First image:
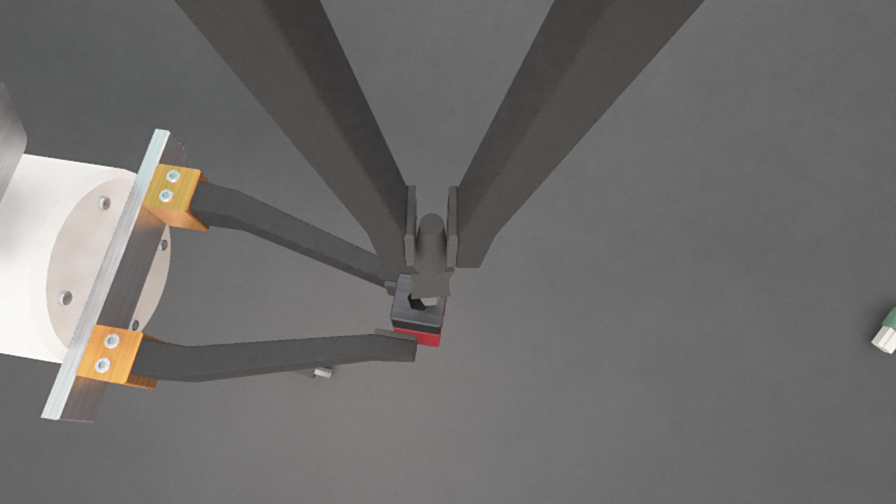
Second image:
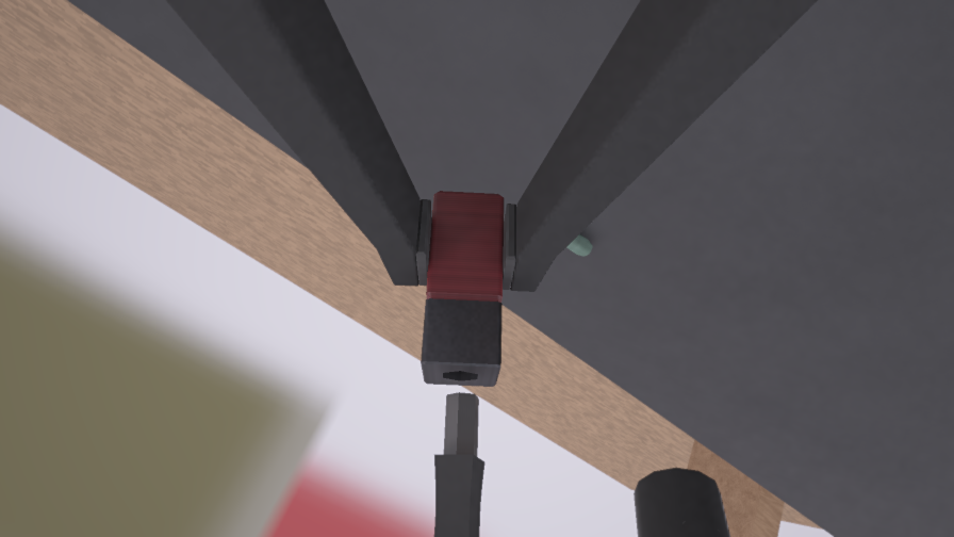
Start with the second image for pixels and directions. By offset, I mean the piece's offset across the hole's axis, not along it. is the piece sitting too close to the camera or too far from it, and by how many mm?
too far from the camera, 3.1 mm
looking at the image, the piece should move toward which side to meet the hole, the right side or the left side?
the left side
